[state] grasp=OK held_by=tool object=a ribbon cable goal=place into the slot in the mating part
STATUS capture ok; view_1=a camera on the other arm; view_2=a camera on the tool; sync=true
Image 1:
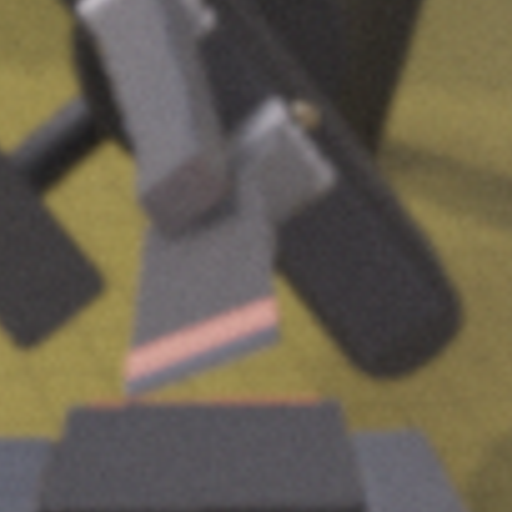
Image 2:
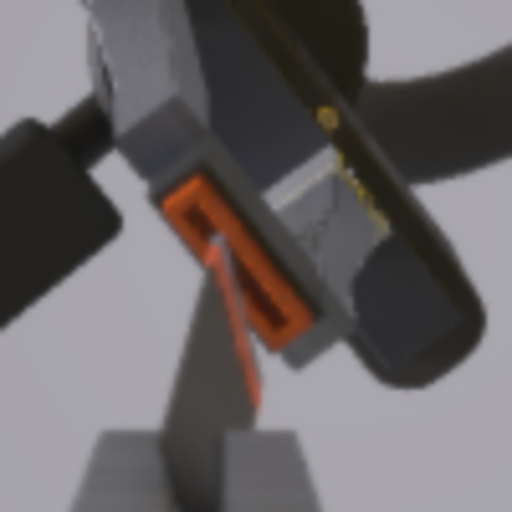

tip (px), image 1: (202, 368)
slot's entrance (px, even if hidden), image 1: (205, 425)
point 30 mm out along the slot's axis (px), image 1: (207, 331)
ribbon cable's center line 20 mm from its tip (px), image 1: (203, 297)
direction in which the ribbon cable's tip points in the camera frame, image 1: [0.07, 0.33, -0.94]
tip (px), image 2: (238, 308)
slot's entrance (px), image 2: (237, 269)
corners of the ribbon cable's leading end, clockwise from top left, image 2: (213, 235), (223, 232), (263, 379), (254, 381)
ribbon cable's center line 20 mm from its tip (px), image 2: (223, 379)
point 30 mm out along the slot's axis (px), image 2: (241, 348)
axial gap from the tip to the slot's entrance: 17.6 mm
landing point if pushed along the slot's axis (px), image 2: (237, 265)
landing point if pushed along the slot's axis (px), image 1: (200, 427)
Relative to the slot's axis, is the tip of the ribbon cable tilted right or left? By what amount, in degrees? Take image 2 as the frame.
5° right
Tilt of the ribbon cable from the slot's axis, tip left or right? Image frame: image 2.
right
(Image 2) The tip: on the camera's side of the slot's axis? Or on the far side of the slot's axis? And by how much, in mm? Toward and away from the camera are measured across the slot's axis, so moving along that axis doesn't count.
0.5 mm to the camera's side
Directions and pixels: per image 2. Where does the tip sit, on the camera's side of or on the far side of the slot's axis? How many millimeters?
0.5 mm to the camera's side
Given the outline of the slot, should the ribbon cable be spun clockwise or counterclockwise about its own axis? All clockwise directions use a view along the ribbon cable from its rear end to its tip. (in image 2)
counterclockwise
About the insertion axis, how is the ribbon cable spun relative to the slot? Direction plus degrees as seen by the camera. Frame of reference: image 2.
CW 22°
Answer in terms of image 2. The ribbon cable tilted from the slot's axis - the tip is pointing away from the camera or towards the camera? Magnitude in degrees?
3° towards
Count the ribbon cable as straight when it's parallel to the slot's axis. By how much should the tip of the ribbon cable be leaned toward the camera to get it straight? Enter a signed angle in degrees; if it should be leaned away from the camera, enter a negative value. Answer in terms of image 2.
-3°
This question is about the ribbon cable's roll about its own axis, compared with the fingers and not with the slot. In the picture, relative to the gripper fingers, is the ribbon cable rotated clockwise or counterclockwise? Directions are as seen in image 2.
It's rotated counterclockwise.
